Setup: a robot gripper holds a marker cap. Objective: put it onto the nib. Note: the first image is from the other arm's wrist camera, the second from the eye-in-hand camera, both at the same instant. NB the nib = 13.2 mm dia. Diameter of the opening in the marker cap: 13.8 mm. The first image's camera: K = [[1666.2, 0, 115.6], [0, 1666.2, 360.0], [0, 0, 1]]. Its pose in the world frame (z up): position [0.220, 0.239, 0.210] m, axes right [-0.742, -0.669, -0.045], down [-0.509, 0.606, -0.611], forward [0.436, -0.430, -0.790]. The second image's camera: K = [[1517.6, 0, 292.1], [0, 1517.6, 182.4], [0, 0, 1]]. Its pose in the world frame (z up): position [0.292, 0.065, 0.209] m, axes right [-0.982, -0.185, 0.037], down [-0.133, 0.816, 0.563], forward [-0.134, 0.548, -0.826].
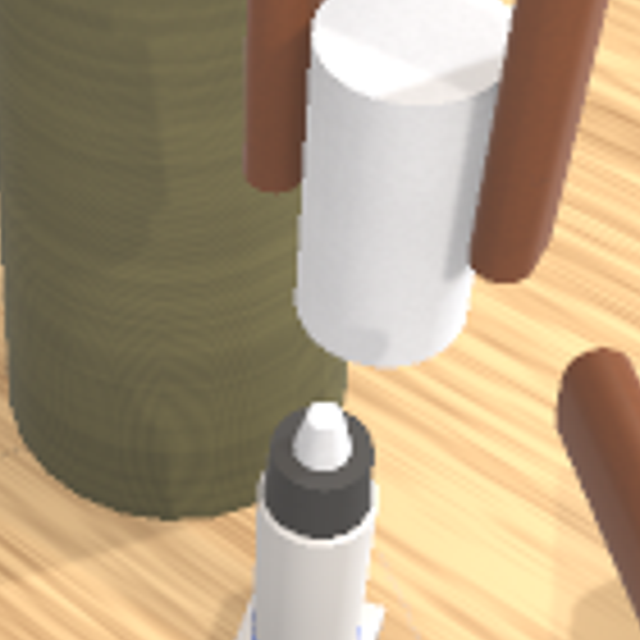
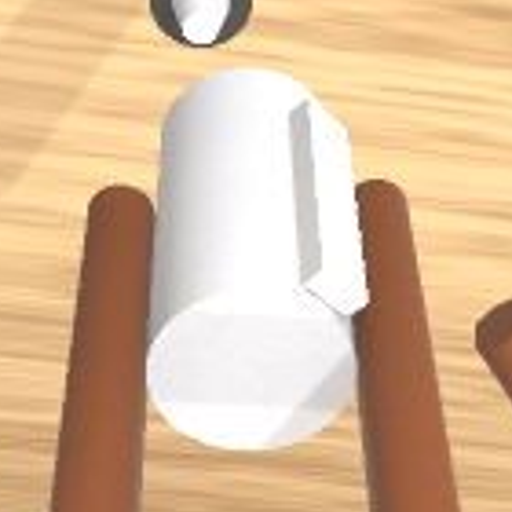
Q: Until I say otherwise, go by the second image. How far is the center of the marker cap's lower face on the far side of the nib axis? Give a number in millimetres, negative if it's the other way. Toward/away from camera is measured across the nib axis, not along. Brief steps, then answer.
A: The second image: leading end at [246, 140], nib at [200, 29]
The first image: leading end at [380, 301], nib at [325, 415]
Let g be the gap along the axis, d the offset away from the second image's camera, and s the offset to the right in the second image
s ≈ 4.9 mm
In the second image it looks 10.9 mm out along the axis: 0.48 g + 0.88 d - 0.03 s = 10.9
In the first image it looks 11.9 mm out along the axis: 0.59 g - 0.74 d - 0.33 s = 11.9
Solving: g = 23.0 mm, d = 0.0 mm
=> 0.0
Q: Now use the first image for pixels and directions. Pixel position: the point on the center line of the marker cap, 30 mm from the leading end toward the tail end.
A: [408, 79]
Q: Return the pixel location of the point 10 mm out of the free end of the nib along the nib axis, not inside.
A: [330, 361]
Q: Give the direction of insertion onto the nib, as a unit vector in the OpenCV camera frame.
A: [0.04, 0.61, 0.79]
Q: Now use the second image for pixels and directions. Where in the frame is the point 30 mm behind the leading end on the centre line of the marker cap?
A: [250, 333]
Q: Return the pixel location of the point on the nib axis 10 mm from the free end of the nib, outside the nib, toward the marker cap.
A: [199, 73]
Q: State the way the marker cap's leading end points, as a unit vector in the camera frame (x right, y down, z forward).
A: [-0.04, -0.56, 0.83]
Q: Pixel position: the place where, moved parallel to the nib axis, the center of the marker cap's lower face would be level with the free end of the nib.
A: [243, 29]
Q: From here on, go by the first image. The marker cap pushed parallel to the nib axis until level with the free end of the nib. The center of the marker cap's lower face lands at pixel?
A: [364, 434]
